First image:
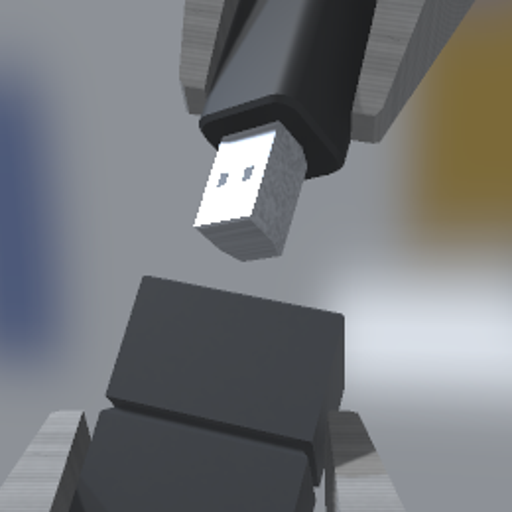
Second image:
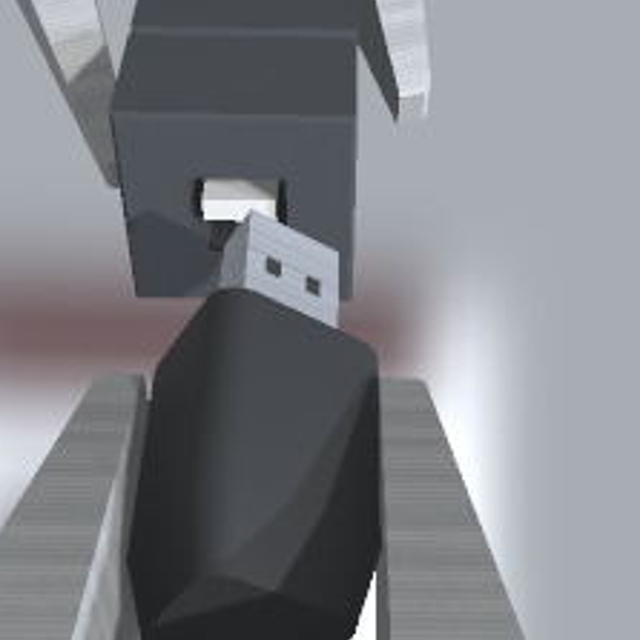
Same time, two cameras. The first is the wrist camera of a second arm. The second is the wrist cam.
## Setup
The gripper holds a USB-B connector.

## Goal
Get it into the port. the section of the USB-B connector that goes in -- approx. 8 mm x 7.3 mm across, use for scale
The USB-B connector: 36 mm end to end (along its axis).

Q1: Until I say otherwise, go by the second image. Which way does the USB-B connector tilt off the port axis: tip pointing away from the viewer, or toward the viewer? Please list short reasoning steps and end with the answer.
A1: Tip at (272,258)
30 mm back along its center line: (252,561)
If it were straight, that would be at (251,549)
The difference has a component of 11.9 px away from the viewer
At about 9.45 px/mm, that's 11.9 / 9.45 = 1.3 mm
Its tail end leans asin(1.3 / 30) = 2° that way, so its tip points toward the viewer
Final answer: toward

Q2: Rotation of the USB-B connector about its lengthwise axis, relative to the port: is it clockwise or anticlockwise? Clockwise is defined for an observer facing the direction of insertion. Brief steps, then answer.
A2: Across its tip, its midline runs from (229,237) to (315,278)
Matched to the port, that would run from (223,257) to (322,259)
So it's rolled about 32° clockwise
Final answer: clockwise

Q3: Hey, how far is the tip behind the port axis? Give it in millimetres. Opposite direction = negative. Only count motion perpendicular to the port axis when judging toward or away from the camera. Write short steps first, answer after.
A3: The second image: tip at (272,258), port at (238,215)
The first image: tip at (241,242), port at (253,332)
Let g be the gap along the axis, d the offset away from the second image's camera, and s the offset to the right in the second image
s ≈ 3.1 mm
In the second image it looks 3.0 mm out along the axis: 0.59 g + 0.81 d - 0.02 s = 3.0
In the first image it looks 8.9 mm out along the axis: 0.93 g - 0.34 d - 0.11 s = 8.9
Solving: g = 8.9 mm, d = -2.7 mm
Final answer: -2.7

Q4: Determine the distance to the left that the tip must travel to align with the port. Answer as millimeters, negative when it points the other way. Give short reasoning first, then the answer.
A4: Tip at (272,258), port at (238,215)
Gap along the axis ≈ 8.9 mm
Pushed straight in, it lands at (277,193)
Its miss has a component of 36.5 px to the right
Scale that way ≈ 11.61 px/mm
Offset = 36.5 / 11.61 = 3.1 mm
Final answer: +3.1
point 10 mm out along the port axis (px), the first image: (276,249)
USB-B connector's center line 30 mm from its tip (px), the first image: (309,18)
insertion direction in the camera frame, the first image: [-0.25, 0.95, -0.20]
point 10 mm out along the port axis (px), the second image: (231,289)
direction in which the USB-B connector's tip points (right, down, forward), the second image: [0.01, -0.78, 0.63]
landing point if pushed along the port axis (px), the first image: (220,317)
